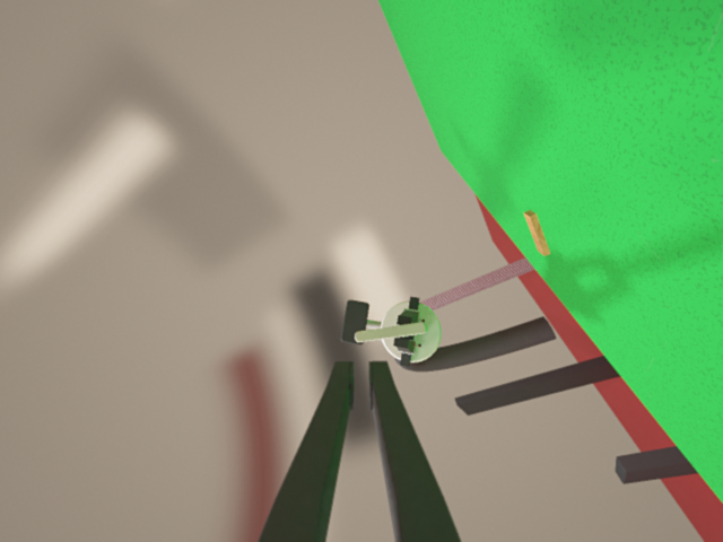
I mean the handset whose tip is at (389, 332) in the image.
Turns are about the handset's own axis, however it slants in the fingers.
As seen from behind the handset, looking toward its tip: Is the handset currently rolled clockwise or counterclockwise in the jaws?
clockwise
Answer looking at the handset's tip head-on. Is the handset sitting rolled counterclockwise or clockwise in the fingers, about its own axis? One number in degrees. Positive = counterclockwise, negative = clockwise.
18
